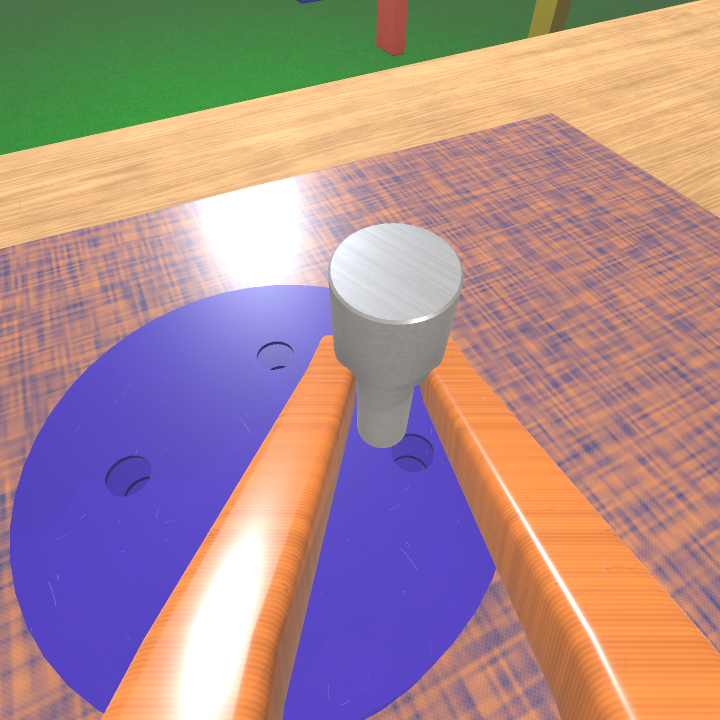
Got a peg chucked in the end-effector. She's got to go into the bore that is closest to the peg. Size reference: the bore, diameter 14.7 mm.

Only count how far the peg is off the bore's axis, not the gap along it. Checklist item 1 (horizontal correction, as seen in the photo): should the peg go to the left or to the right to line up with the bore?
Right
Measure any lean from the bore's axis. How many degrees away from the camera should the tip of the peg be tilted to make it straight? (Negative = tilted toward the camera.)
-6°
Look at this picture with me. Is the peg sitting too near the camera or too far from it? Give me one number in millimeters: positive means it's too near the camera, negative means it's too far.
+8.1 mm
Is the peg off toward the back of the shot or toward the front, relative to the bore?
Toward the front
